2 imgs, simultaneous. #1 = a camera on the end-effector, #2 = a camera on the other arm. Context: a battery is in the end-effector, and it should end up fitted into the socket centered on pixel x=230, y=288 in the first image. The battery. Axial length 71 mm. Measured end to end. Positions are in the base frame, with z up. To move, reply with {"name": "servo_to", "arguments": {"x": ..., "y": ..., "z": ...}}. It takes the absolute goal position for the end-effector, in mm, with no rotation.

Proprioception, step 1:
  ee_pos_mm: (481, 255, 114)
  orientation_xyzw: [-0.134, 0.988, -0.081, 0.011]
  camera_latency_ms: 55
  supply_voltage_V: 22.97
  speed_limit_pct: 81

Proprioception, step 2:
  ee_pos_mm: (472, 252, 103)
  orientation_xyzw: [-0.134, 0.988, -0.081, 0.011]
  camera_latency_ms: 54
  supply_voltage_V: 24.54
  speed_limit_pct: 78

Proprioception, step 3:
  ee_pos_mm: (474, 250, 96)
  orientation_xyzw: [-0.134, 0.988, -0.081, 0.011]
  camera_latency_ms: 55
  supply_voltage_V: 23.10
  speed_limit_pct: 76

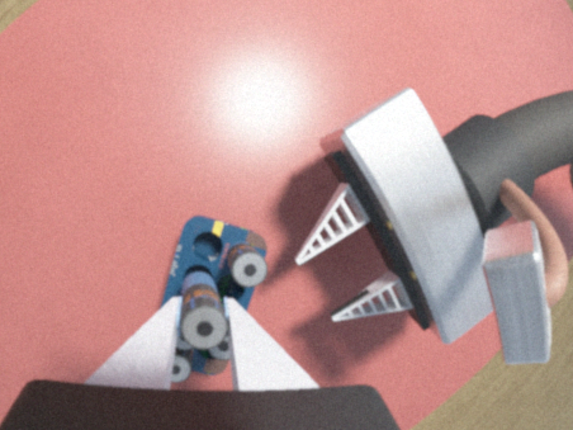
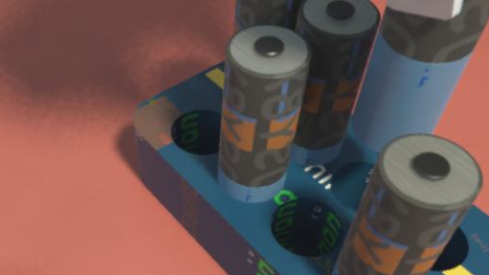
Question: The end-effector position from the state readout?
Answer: (474, 250, 96)

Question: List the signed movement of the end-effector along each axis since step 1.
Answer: (-7, -5, -18)

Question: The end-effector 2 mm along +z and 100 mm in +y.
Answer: {"name": "servo_to", "arguments": {"x": 474, "y": 350, "z": 98}}

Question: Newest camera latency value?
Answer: 55 ms
